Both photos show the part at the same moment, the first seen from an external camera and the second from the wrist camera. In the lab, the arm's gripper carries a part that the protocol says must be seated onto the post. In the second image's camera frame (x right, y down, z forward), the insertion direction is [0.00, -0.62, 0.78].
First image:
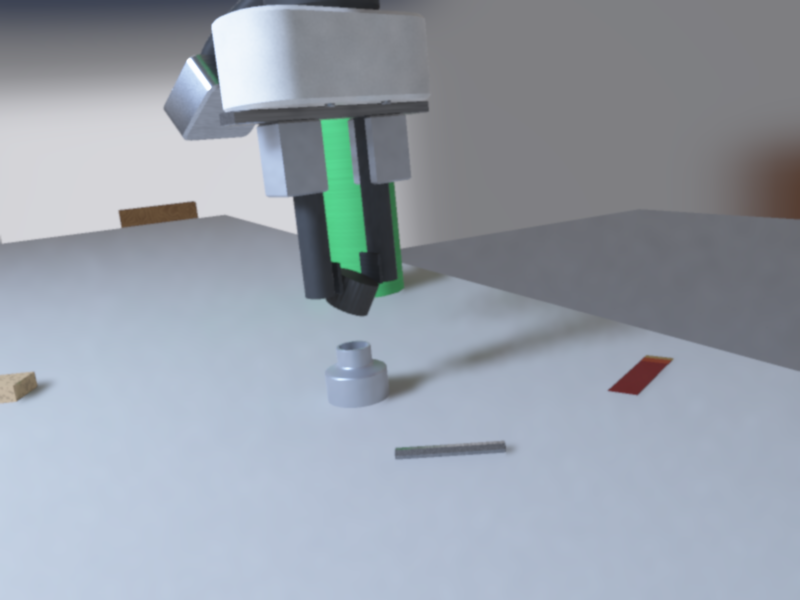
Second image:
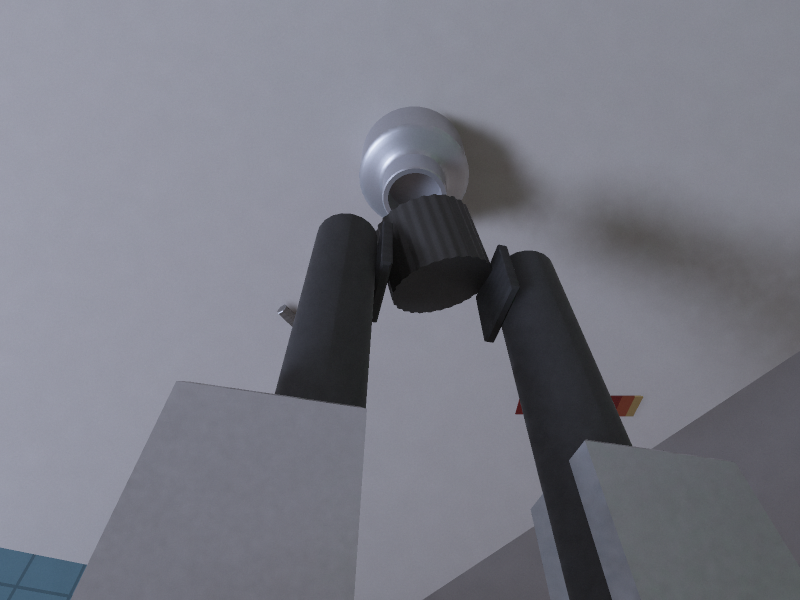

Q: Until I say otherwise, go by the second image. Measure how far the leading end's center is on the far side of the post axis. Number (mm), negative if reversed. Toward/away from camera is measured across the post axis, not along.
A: -2
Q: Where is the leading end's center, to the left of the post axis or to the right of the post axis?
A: Right
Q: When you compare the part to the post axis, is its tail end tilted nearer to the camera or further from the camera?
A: Further
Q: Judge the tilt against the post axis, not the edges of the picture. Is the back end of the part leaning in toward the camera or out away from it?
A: away
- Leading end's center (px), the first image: (346,306)
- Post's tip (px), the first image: (353,345)
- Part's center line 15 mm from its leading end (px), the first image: (356,280)
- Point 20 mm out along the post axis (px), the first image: (349,308)
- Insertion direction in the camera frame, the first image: [0.09, 0.97, 0.22]
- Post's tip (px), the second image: (415,198)
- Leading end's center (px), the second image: (422,228)
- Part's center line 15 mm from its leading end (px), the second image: (439,279)
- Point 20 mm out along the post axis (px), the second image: (416,235)
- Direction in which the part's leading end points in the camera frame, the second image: [-0.25, -0.85, 0.46]
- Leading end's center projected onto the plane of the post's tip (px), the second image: (419,190)
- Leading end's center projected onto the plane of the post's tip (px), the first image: (350,344)
